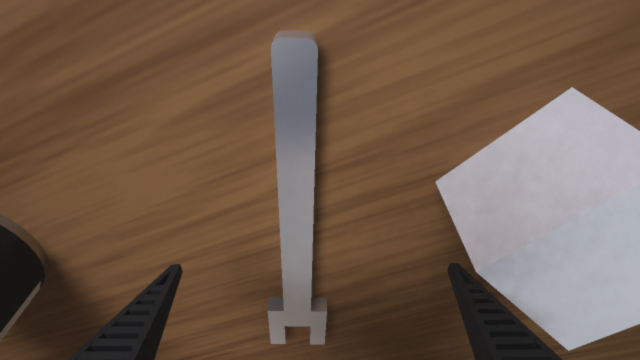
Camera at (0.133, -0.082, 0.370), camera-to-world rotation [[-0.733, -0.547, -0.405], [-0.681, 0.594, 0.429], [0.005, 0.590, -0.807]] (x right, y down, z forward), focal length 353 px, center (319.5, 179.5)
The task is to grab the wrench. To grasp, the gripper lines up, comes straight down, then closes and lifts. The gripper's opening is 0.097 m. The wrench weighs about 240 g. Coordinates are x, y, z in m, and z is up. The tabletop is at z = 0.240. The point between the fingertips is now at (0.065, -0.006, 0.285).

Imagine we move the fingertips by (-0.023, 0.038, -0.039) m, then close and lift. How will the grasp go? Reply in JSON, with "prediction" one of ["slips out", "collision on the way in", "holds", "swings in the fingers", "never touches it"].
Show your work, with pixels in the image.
Open fingertips: (206, 264) and (391, 264)
Their height above the table: 0.006 m
Way in: clear.
The fingers overlap it by 0.003 m from their tips.
Width at the pads: 0.015 m
Once gripped, the pads press on it head-on.
Weight: about 240 g
Center of mass: (297, 246), 0.012 m horizontally from the middle of where it's gripped
The pads can hold that.
Answer: {"prediction": "holds"}

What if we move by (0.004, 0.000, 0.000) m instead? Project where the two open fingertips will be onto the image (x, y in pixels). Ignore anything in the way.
(171, 263) and (442, 262)

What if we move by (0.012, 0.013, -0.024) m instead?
(157, 225) and (388, 224)

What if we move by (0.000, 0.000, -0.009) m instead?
(189, 249) and (441, 248)
